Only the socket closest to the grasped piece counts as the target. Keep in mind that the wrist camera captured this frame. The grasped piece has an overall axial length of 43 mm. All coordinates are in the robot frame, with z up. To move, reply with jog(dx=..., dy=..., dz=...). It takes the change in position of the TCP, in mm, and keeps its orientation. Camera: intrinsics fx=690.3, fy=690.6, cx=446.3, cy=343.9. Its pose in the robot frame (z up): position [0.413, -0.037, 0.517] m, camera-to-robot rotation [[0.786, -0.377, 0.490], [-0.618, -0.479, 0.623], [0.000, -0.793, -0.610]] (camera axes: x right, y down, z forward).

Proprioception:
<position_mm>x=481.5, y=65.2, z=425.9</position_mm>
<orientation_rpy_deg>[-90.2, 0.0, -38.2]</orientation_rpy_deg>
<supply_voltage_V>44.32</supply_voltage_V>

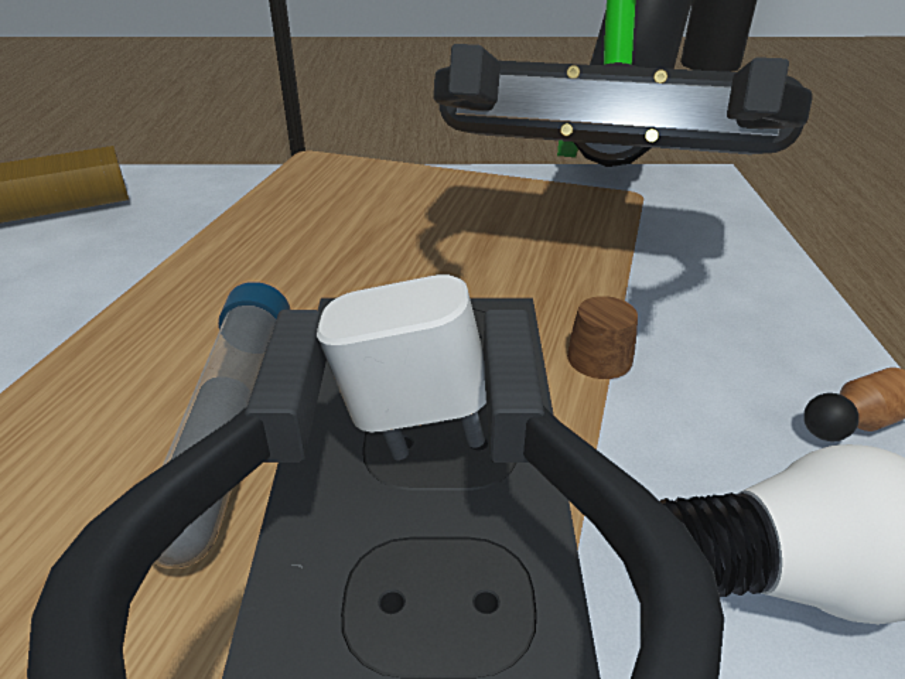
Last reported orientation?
[-90.2, 0.0, -38.2]
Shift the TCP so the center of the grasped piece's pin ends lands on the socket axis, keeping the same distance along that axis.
jog(dx=3.3, dy=3.5, dz=0.0)
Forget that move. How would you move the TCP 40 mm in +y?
jog(dx=0.0, dy=40.0, dz=0.0)
